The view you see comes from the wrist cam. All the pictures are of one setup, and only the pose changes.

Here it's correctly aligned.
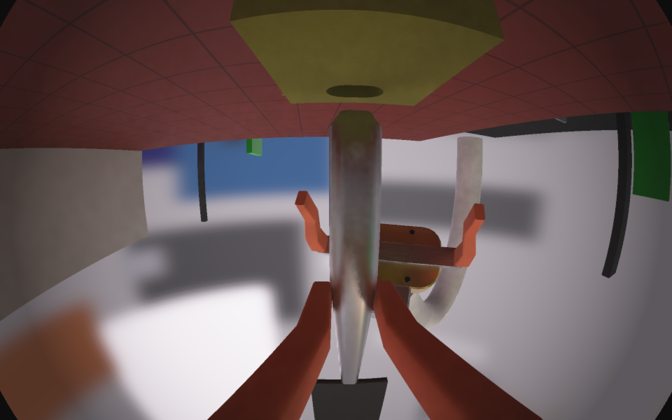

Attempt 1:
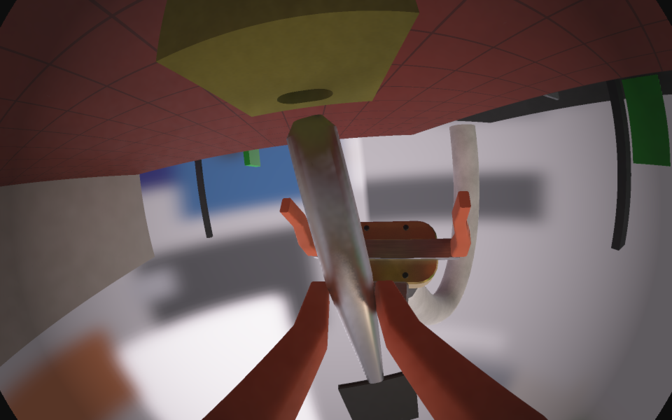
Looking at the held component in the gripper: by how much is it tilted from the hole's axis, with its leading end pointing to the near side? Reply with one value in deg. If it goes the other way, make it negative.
-1.6

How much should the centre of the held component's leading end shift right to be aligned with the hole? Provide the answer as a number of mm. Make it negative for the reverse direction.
-0.2

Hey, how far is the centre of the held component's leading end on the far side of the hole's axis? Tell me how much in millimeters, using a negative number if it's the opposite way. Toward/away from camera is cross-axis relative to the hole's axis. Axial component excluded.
0.4

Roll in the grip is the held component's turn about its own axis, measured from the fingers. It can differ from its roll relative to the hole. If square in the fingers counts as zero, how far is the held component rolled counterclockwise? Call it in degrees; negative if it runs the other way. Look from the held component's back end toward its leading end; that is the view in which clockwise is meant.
0.2

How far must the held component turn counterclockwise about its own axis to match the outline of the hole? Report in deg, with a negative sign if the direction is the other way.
0.0

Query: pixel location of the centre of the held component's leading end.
(307, 119)

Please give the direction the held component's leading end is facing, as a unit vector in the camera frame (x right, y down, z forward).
[-0.25, -0.96, -0.14]

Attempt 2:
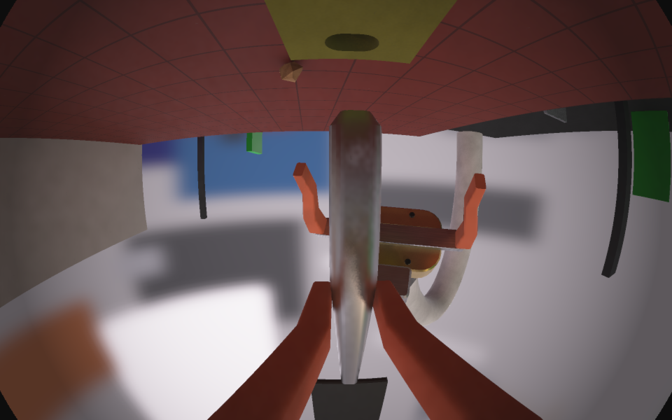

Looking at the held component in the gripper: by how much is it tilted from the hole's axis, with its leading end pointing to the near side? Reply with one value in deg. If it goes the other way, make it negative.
0.0

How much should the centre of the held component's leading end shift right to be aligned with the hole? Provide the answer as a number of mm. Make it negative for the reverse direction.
-0.7

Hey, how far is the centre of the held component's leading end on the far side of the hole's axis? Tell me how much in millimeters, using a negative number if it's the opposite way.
-0.1

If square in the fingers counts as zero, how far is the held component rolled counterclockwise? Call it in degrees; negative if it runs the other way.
0.0

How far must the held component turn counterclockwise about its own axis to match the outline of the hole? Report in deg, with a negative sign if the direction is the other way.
0.0

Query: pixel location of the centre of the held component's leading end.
(355, 112)

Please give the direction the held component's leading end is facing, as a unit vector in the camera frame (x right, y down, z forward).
[0.00, -0.99, -0.17]

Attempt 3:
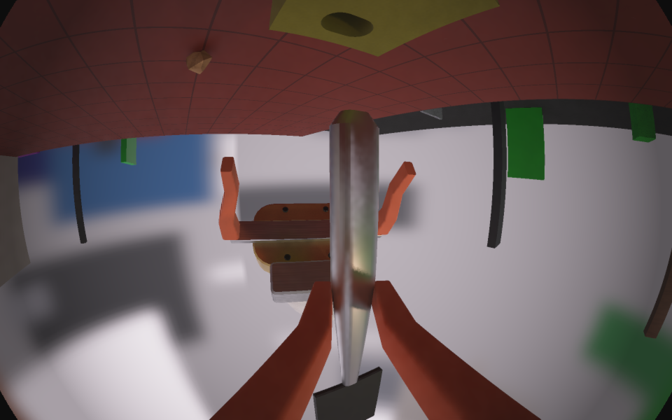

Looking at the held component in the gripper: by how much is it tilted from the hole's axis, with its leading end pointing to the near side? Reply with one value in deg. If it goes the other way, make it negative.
0.0

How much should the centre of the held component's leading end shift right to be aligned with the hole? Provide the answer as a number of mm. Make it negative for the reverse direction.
-1.3

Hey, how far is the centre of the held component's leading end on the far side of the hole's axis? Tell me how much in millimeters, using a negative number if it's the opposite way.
3.4

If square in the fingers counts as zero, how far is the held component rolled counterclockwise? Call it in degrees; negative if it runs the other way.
-28.5

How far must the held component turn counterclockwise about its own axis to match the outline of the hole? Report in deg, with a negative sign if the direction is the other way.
-2.0

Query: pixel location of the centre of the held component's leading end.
(354, 112)

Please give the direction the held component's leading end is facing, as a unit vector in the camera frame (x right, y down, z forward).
[0.00, -0.99, -0.16]

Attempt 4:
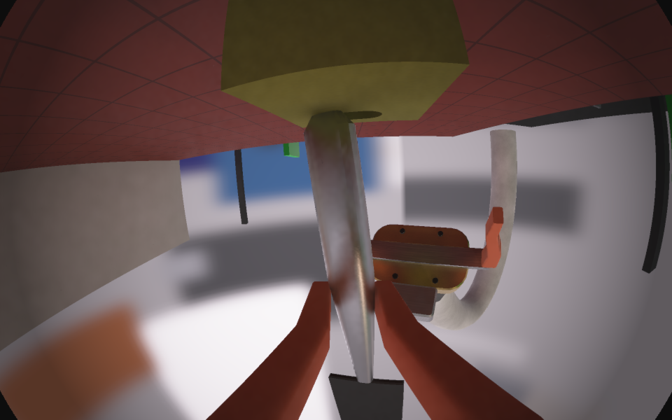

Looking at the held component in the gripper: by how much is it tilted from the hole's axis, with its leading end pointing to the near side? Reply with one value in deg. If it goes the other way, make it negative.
0.3

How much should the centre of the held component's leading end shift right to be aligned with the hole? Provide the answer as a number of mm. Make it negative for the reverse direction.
7.9

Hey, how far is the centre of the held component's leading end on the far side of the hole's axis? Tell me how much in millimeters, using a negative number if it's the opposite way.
-6.3

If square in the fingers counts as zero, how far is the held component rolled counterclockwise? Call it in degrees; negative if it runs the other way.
18.9

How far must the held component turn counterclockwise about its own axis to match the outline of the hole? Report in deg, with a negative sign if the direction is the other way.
-9.6

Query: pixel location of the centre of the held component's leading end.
(326, 114)

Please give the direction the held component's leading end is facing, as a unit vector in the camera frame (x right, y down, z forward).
[-0.15, -0.97, -0.17]

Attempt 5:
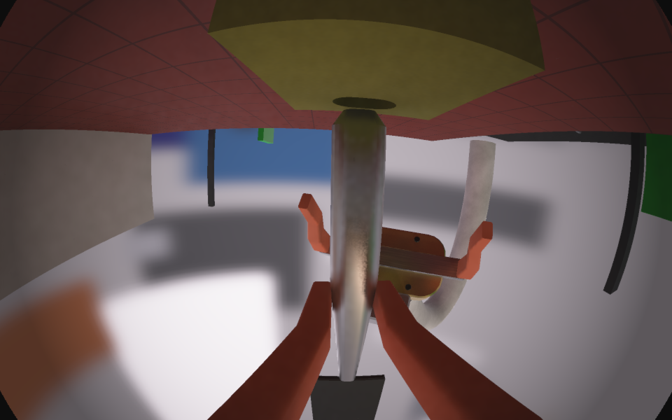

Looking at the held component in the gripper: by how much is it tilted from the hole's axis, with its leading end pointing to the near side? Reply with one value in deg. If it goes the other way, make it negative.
0.7

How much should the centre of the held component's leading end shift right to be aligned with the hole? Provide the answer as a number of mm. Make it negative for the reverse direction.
1.1

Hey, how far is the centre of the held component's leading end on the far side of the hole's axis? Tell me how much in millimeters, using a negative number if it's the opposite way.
3.6

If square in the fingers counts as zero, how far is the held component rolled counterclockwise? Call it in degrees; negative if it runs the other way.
0.1

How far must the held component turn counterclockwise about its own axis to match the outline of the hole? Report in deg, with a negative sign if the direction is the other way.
2.5

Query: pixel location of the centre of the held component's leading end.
(359, 111)

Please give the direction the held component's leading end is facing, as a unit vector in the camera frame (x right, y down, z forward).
[0.02, -0.98, -0.21]

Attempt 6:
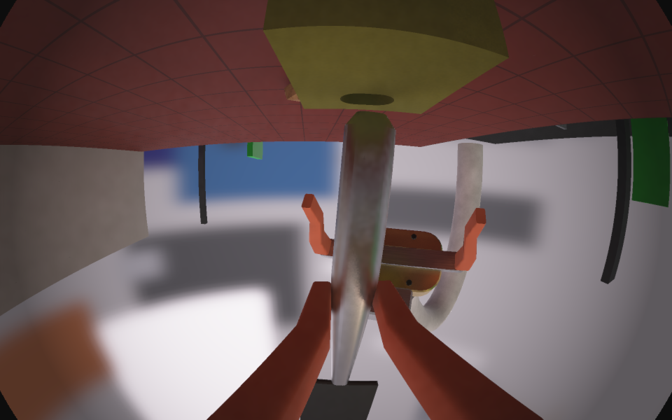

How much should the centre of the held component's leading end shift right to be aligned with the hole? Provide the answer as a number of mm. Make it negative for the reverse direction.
-1.1

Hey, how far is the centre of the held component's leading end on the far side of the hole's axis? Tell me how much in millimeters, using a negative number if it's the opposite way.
-2.7

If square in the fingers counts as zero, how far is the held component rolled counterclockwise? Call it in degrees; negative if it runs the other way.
0.0

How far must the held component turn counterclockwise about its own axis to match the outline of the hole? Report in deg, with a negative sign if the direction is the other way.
0.0

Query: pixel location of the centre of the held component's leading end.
(371, 114)

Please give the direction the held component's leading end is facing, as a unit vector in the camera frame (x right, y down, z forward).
[0.09, -0.98, -0.15]

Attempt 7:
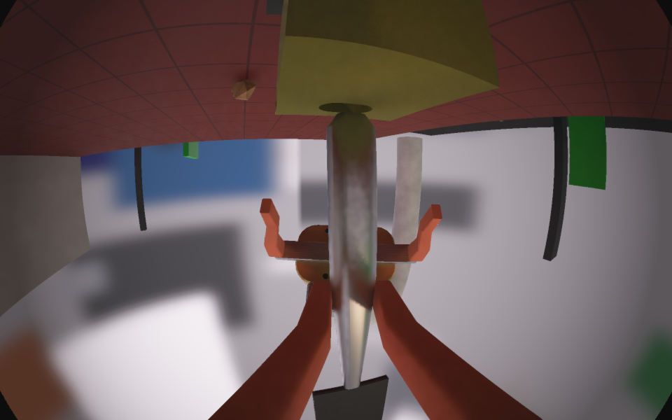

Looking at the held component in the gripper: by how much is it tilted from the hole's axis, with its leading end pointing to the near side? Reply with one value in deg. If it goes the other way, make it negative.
-3.8

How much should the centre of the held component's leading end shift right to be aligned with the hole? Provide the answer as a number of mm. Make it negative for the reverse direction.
-1.5

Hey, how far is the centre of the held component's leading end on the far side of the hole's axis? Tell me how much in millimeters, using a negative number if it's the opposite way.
-0.6

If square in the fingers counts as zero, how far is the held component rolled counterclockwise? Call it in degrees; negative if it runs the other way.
-15.4

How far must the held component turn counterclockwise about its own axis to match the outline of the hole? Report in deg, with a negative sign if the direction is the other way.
0.0

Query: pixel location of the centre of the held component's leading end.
(350, 115)

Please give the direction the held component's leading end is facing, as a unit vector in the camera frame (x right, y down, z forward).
[-0.02, -0.99, -0.10]
